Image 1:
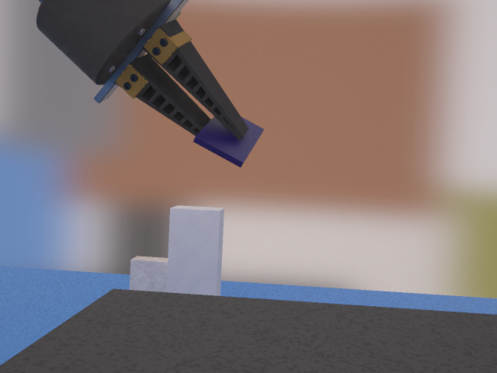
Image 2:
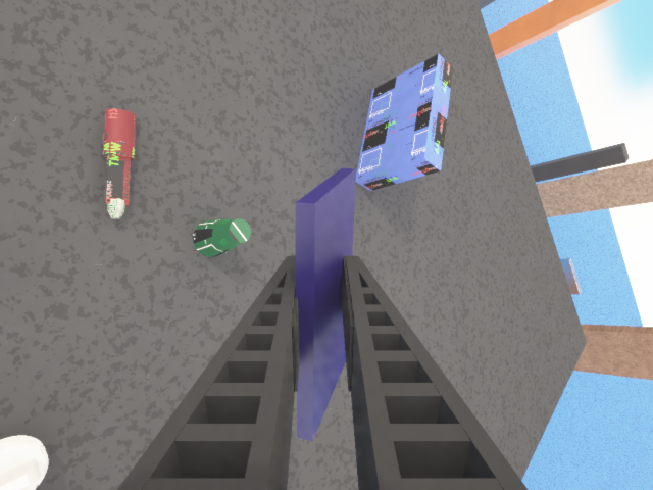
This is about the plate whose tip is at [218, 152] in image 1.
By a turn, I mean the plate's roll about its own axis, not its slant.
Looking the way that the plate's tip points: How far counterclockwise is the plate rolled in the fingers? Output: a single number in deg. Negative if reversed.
-18
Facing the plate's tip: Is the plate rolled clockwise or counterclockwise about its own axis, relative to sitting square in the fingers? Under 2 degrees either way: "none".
Counterclockwise
